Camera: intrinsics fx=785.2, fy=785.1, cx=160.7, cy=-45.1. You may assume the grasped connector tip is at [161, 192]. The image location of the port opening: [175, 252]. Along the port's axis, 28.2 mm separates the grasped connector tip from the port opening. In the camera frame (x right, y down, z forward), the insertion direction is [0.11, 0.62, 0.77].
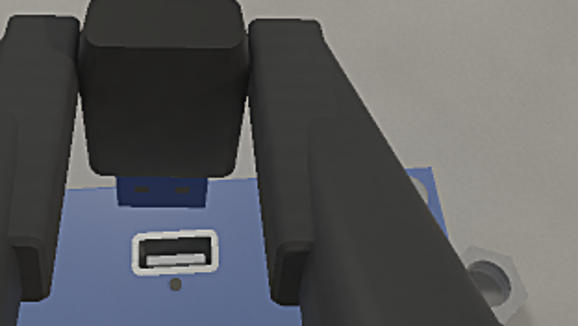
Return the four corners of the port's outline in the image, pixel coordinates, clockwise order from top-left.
[138, 239], [211, 235], [212, 265], [138, 269]

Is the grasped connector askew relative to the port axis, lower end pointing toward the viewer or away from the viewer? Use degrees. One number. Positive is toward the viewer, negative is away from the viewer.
1

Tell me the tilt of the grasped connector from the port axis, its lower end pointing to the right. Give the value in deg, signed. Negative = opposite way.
-7

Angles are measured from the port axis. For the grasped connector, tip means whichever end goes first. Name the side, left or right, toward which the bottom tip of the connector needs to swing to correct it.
right

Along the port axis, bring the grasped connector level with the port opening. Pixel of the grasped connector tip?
[181, 259]

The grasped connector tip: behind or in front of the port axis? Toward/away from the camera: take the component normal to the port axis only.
In front

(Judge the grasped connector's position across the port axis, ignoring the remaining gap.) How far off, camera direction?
1.4 mm too close to the camera.

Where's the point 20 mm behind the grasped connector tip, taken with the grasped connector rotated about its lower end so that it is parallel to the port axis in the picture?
[142, 126]

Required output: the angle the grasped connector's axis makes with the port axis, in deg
8°
